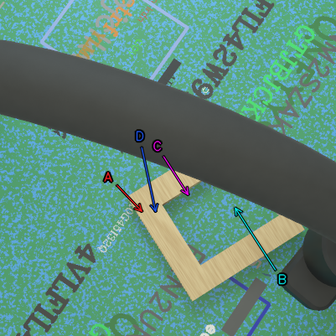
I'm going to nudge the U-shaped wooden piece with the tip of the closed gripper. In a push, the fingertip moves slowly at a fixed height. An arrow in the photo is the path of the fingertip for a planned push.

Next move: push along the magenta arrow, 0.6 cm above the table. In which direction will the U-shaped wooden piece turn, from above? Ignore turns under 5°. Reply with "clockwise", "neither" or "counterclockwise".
neither

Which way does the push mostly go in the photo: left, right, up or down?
down
